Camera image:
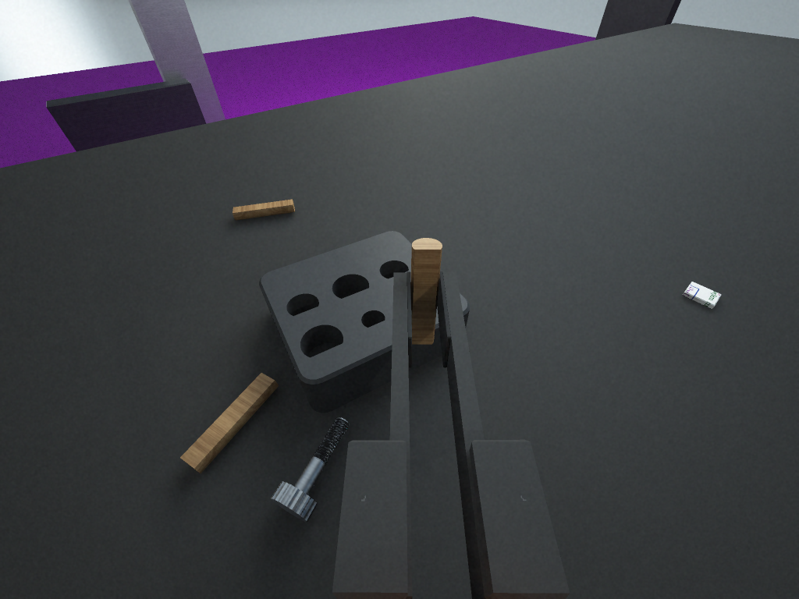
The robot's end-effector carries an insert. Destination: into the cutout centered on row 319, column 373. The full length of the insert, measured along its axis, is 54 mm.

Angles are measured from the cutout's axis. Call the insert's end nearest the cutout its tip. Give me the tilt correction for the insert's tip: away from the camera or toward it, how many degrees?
Away from the camera, 8°
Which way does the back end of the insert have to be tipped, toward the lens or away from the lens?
Toward the lens
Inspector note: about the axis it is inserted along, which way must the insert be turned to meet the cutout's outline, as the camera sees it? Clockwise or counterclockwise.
counterclockwise
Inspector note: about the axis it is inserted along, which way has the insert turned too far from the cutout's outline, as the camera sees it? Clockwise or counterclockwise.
clockwise
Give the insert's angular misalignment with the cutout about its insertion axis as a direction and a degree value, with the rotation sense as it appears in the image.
clockwise 30 deg
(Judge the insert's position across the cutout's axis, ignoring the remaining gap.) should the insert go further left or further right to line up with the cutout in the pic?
further left
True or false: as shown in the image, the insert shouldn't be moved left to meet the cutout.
False
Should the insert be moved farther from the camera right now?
Yes
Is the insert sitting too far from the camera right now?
No
